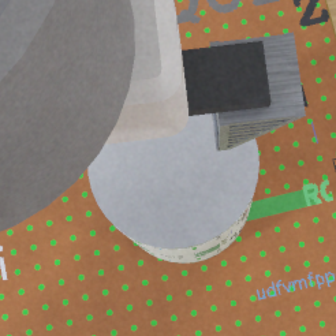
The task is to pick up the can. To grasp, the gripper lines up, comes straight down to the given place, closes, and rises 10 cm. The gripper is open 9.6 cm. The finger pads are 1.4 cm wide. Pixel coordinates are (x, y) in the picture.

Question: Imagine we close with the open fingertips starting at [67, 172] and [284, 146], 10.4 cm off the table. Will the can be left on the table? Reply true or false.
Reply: false
